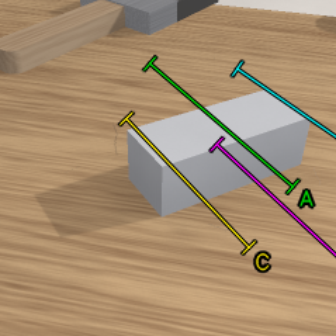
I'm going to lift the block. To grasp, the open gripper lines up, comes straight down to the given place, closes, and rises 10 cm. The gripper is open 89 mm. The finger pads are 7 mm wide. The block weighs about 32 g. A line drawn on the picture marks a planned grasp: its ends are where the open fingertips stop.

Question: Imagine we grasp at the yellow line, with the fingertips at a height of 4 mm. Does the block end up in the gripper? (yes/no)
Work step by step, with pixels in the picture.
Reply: Open fingertips: (126, 118) and (248, 247)
Way in: clear.
The fingers overlap it by 18 mm from their tips.
Width at the pads: 24 mm
Once gripped, the pads press on it head-on.
Weight: about 32 g
Center of mass: (219, 148), 16 mm horizontally from the middle of where it's gripped
The pads can hold that.
Answer: yes
